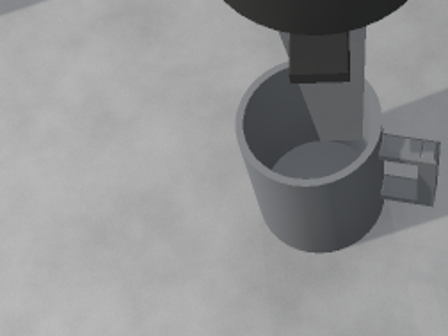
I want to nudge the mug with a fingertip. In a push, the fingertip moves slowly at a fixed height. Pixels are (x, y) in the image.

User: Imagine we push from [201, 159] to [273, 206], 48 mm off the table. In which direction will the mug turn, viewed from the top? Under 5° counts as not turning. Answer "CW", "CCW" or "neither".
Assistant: CCW
